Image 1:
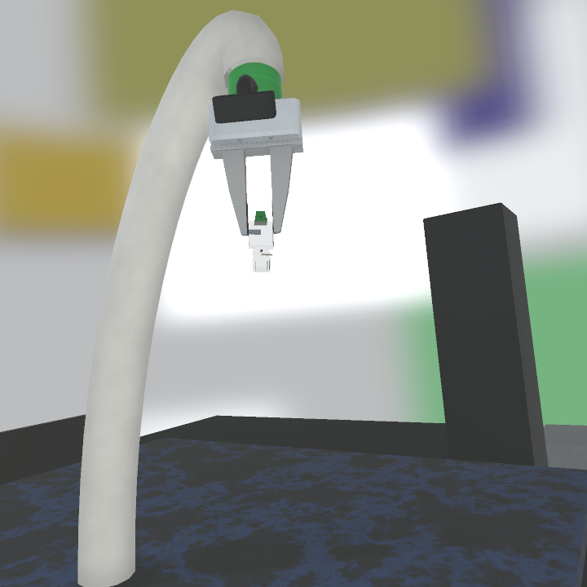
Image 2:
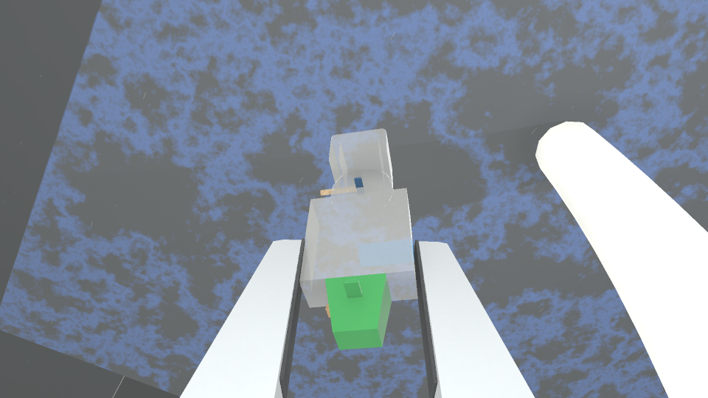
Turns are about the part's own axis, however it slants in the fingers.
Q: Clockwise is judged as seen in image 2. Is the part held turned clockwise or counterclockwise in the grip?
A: counterclockwise
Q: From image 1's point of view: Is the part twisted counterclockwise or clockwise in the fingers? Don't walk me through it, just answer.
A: clockwise
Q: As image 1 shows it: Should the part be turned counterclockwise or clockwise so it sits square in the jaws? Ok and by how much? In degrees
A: 10.2° counterclockwise
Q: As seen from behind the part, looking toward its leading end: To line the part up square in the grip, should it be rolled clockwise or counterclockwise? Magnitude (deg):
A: 10.2° clockwise
